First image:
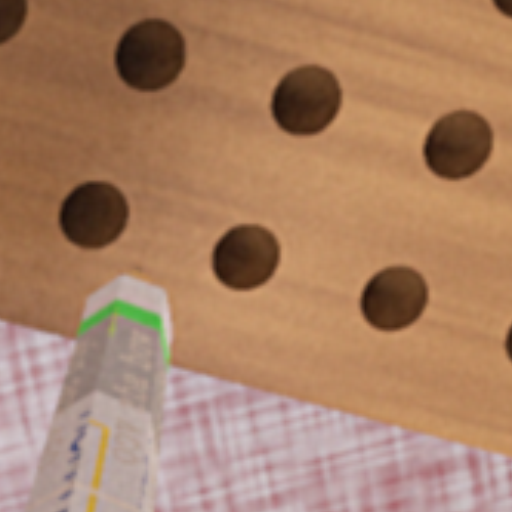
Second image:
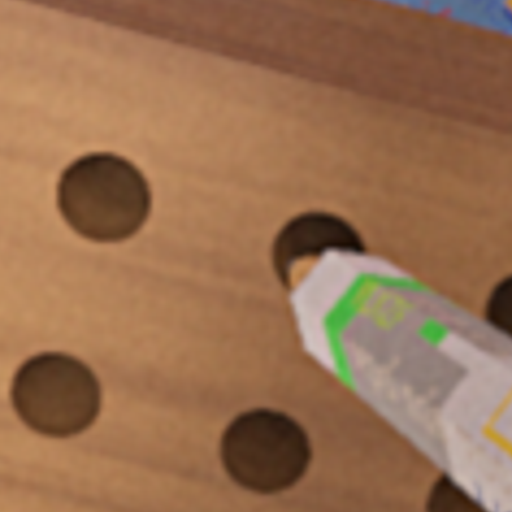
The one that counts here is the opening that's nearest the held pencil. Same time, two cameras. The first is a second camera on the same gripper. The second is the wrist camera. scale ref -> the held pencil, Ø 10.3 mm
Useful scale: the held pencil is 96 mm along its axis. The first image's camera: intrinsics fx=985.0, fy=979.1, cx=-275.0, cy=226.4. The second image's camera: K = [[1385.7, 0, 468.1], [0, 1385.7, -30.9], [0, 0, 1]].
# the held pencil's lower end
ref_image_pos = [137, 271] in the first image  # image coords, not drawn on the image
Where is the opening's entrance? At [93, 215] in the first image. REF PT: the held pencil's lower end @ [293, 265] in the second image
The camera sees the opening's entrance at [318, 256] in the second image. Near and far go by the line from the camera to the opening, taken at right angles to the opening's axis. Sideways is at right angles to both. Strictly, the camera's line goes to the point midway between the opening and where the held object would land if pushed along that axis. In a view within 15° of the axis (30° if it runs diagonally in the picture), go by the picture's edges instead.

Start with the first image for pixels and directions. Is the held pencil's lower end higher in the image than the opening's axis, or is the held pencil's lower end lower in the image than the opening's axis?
Lower

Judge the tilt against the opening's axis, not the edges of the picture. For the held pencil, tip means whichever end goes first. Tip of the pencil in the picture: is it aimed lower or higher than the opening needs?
higher

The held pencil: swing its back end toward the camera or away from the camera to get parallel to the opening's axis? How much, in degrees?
Away, 21°

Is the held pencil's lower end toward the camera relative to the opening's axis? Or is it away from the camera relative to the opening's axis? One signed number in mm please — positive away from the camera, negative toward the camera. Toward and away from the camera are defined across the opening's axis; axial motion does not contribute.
2.8

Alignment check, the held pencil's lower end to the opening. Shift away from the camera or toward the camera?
Toward
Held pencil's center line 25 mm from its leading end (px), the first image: [123, 344]
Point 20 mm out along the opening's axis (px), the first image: [153, 241]
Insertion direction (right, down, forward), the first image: [-0.02, -0.19, 0.98]
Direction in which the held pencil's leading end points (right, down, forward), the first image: [0.42, -0.30, 0.85]
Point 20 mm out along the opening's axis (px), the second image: [292, 336]
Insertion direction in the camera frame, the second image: [0.02, -0.19, 0.98]
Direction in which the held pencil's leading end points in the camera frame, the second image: [-0.42, -0.03, 0.91]
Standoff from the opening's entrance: 15.0 mm
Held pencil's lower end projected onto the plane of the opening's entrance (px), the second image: [313, 212]
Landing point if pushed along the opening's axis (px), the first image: [94, 248]

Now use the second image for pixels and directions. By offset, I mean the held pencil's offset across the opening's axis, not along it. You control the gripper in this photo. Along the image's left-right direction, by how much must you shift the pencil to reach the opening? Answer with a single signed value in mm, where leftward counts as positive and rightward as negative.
-2.2 mm

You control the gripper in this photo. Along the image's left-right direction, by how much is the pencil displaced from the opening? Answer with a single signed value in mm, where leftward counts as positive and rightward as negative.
+2.2 mm
